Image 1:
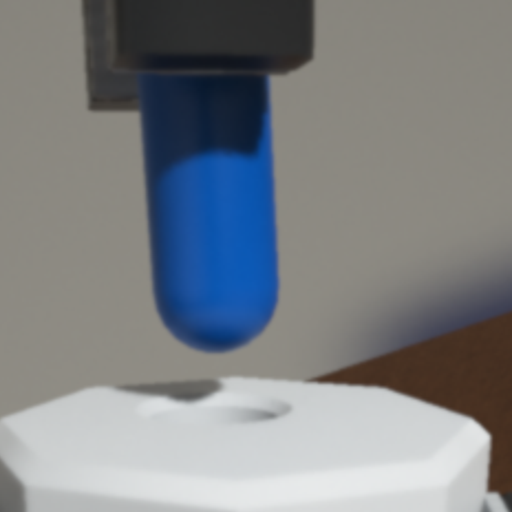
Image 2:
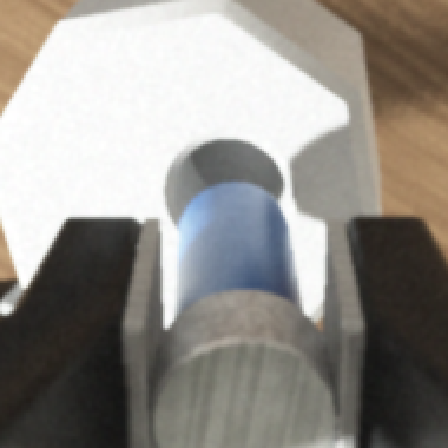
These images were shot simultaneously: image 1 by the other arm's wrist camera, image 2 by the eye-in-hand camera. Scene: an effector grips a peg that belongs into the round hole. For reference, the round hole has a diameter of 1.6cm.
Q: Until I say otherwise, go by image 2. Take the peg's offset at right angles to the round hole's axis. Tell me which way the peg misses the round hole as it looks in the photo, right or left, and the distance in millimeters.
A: Right, 1.3 millimeters

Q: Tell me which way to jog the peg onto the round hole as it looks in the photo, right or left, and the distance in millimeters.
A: Left, 1.3 millimeters

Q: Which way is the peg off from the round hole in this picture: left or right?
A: right

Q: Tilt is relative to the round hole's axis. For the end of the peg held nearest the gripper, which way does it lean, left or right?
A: right

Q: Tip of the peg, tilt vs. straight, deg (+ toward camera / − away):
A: -3°

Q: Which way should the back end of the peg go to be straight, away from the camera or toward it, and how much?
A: Away from the camera, 3 degrees.

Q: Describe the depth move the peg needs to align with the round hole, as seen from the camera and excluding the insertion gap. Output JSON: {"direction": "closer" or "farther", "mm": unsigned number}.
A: {"direction": "closer", "mm": 0.6}

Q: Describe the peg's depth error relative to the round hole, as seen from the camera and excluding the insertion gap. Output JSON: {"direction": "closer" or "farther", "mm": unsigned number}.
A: {"direction": "farther", "mm": 0.6}
